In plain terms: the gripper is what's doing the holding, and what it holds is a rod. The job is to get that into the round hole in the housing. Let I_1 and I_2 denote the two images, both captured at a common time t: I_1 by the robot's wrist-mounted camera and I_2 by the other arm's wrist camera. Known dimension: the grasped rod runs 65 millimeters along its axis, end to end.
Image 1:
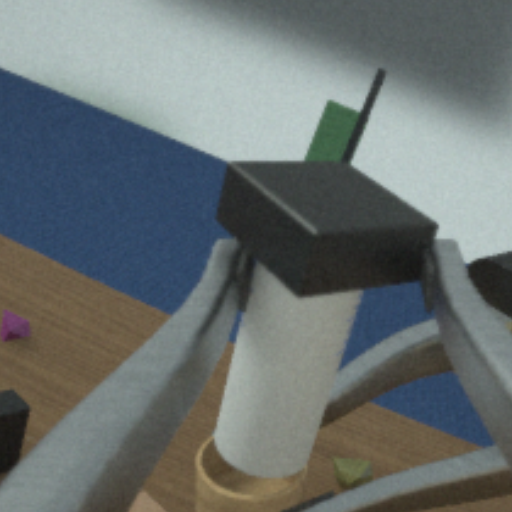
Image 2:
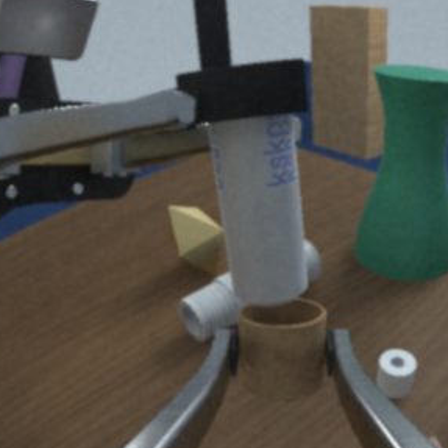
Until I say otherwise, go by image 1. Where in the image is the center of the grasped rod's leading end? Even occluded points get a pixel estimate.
(260, 450)

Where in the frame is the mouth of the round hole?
(251, 460)

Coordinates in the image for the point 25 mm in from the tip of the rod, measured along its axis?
(284, 364)

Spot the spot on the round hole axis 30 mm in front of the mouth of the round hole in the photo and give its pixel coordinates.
(257, 356)

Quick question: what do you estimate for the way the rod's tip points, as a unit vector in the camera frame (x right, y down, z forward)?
[-0.26, 0.88, 0.40]

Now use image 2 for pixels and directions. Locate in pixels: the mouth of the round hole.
(282, 310)

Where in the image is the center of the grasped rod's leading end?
(271, 293)

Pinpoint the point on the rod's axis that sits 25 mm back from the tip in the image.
(261, 211)

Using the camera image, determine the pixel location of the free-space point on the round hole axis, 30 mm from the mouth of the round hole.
(281, 211)

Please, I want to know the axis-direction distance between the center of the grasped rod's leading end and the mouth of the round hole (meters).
0.006

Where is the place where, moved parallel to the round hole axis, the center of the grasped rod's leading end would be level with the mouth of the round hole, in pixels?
(271, 311)

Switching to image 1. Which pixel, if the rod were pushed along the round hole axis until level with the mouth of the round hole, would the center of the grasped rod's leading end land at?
(259, 468)

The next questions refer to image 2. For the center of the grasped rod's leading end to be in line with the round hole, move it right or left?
right

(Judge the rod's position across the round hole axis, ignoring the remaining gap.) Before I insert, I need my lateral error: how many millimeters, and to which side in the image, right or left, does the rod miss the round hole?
3 mm, left

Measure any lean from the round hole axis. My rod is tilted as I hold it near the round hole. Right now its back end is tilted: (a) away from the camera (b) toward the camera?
b

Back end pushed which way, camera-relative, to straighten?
Away from the camera.

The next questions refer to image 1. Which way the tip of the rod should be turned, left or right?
It should be turned to the right.

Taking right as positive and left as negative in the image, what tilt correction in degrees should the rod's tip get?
8.9°
